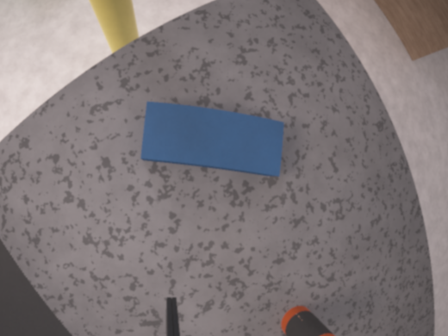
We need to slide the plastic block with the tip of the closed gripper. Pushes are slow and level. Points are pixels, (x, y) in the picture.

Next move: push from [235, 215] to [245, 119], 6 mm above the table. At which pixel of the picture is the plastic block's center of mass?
[213, 139]

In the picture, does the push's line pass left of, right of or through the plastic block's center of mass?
Right of it

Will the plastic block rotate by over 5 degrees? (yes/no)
yes
